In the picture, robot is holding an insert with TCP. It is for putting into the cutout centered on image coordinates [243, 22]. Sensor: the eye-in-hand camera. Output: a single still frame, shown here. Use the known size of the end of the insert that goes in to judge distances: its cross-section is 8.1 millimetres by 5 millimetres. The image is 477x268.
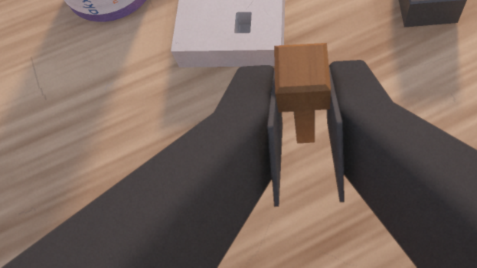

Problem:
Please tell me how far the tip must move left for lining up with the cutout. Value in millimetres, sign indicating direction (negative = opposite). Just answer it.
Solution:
+11.9

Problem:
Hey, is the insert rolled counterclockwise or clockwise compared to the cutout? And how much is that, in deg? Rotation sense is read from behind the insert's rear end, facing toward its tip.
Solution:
3° counterclockwise

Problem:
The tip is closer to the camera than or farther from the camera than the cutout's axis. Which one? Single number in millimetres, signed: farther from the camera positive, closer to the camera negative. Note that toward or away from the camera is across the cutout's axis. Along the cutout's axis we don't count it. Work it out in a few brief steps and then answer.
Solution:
Tip at [305, 129], cutout at [243, 22]
Gap along the axis ≈ 11.4 mm
Pushed straight in, it lands at [306, 144]
Its miss has a component of 131.2 px closer to the camera
Scale that way ≈ 2.82 px/mm
Offset = 131.2 / 2.82 = 46.5 mm
=> -46.5

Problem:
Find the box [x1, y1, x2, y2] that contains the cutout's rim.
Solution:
[234, 11, 251, 33]

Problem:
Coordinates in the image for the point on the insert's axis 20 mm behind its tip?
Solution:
[303, 99]

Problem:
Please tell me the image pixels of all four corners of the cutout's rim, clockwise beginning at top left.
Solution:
[235, 12], [251, 11], [250, 33], [234, 33]

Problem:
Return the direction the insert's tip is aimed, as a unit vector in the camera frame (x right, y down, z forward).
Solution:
[0.00, 0.48, 0.88]

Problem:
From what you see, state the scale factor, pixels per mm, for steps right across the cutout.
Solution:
3.0

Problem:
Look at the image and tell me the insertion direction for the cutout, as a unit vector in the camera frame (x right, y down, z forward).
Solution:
[0.01, 0.49, 0.87]

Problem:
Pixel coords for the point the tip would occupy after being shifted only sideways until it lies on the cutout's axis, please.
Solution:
[237, 2]
